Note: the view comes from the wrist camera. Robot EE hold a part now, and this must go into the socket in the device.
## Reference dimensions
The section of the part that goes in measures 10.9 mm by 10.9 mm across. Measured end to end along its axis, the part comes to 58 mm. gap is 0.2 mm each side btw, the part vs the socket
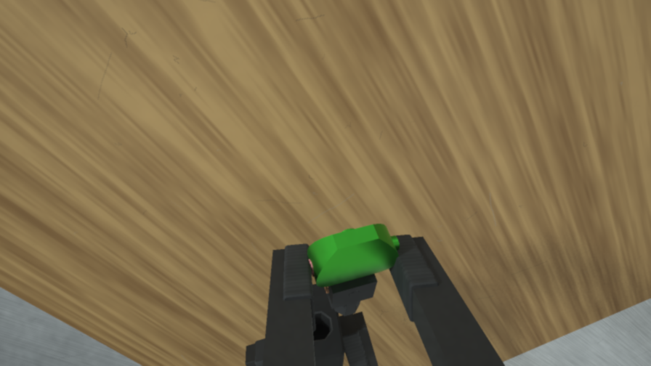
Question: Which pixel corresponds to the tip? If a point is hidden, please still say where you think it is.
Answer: (345, 302)
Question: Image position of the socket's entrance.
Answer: (317, 326)
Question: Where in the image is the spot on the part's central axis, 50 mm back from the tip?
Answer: (353, 248)
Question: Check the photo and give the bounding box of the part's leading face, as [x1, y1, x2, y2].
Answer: [333, 290, 358, 315]
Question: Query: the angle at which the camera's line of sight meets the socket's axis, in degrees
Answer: 18.2°
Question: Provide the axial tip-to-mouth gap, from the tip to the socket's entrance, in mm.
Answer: 9.8 mm
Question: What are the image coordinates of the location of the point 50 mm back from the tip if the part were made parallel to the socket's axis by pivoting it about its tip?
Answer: (351, 246)
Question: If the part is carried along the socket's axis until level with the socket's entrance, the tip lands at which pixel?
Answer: (344, 311)
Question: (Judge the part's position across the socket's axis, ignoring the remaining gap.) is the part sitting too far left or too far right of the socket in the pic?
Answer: too far right
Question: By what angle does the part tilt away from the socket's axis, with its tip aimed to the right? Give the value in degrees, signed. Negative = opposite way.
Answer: -1.0
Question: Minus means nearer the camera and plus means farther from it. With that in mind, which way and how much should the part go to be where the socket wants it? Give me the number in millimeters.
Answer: -6.9 mm
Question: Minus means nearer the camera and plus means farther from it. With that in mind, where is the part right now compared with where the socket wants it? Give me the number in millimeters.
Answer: +6.9 mm
